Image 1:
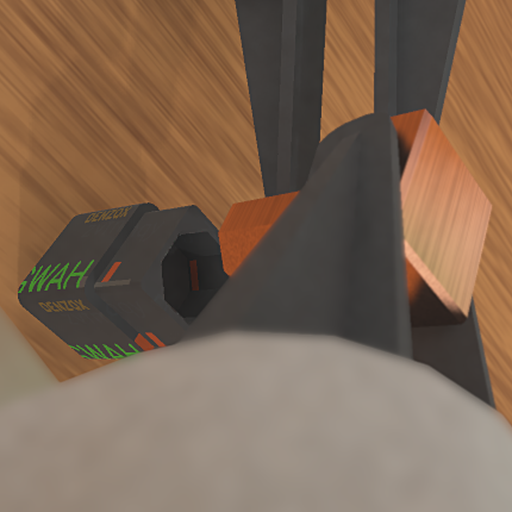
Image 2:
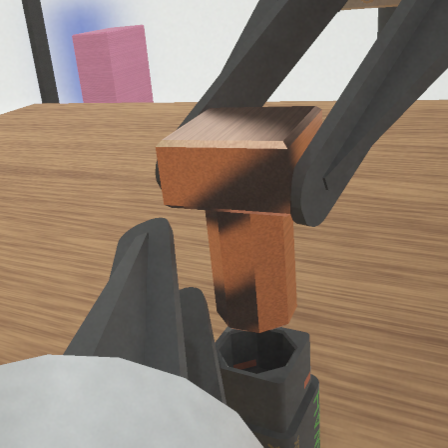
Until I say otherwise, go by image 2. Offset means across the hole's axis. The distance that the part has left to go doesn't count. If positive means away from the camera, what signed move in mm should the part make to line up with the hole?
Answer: +5 mm
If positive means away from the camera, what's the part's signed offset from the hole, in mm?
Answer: -5 mm
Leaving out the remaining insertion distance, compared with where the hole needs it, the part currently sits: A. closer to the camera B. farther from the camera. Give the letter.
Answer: A
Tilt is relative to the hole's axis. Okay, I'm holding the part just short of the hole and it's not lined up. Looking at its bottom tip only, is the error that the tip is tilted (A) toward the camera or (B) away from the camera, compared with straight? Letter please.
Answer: B
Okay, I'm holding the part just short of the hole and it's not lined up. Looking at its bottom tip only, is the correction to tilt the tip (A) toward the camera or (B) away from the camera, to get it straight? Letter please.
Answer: A
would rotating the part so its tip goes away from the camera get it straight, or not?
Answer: no
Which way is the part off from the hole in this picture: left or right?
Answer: right
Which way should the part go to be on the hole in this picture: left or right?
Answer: left
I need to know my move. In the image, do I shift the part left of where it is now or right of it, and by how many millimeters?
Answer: Left of it, 1 mm
